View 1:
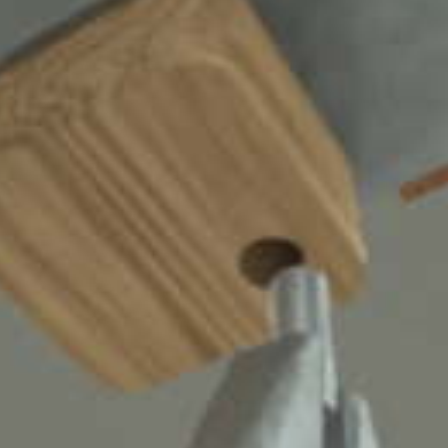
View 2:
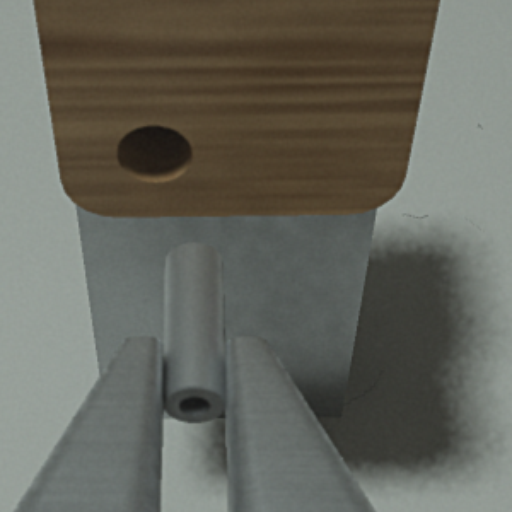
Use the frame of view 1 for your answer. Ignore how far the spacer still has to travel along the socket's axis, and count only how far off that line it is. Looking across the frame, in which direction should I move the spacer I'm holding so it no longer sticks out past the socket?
To the left.

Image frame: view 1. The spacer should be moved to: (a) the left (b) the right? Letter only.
a

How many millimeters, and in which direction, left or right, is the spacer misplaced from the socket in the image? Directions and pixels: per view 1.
3 mm, right

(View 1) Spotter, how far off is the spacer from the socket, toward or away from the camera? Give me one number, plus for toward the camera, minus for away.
+7 mm

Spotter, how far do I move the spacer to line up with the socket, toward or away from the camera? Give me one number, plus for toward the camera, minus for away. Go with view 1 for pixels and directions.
-7 mm
